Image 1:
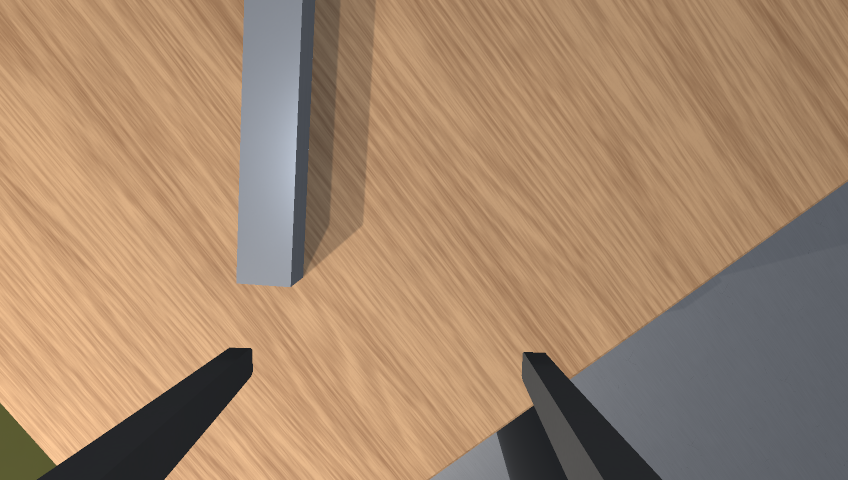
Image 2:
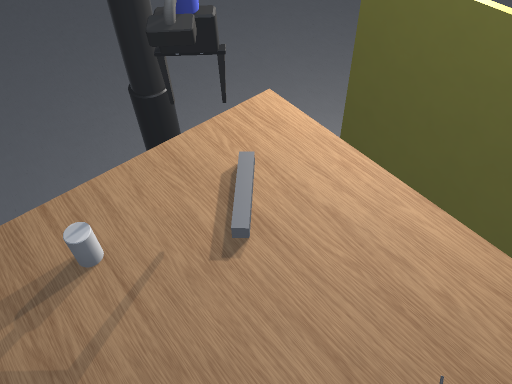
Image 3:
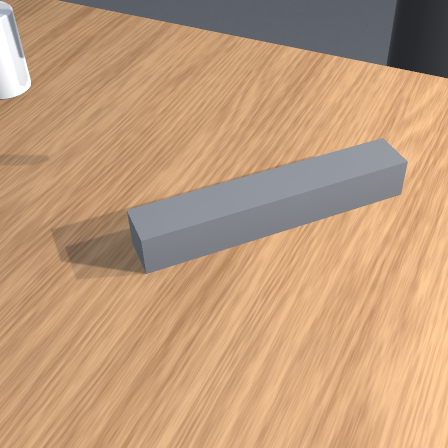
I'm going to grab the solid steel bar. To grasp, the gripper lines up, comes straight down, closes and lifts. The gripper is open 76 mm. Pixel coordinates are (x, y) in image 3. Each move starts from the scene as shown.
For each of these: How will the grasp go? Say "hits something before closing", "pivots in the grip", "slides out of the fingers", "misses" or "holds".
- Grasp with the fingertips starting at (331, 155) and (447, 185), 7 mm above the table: slides out of the fingers
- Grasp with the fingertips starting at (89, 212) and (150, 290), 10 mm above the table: misses
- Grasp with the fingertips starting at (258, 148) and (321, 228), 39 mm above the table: misses
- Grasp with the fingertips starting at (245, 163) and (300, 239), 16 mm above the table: holds
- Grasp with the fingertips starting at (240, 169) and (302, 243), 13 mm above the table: holds
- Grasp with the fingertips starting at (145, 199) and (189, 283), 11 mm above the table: pivots in the grip
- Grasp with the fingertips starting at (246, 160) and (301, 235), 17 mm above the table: holds
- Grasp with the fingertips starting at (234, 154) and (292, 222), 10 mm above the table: holds
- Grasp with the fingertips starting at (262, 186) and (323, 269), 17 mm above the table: hits something before closing
